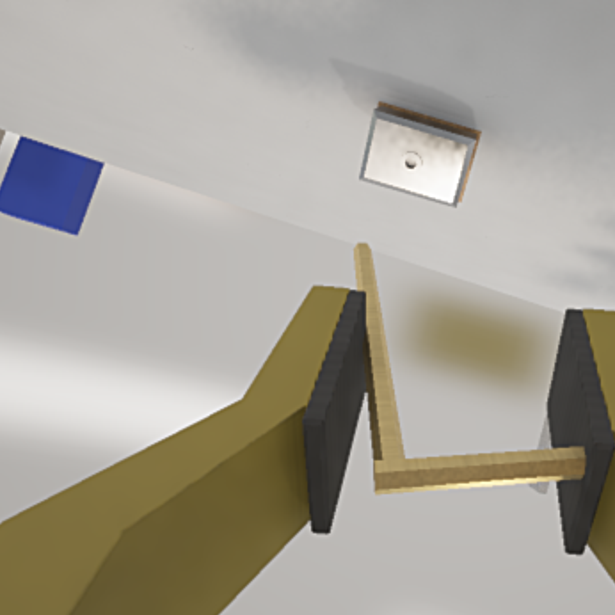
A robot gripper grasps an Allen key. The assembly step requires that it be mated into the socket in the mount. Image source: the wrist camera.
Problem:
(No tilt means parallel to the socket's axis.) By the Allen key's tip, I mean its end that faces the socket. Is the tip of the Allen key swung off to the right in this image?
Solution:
No.
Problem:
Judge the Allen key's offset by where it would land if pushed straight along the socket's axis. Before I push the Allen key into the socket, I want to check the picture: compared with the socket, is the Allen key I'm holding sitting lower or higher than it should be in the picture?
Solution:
lower
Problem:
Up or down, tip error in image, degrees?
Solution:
Up 4°
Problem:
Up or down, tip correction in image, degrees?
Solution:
Down 4°
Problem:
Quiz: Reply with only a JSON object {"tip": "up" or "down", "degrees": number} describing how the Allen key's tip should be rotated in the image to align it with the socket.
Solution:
{"tip": "down", "degrees": 4}
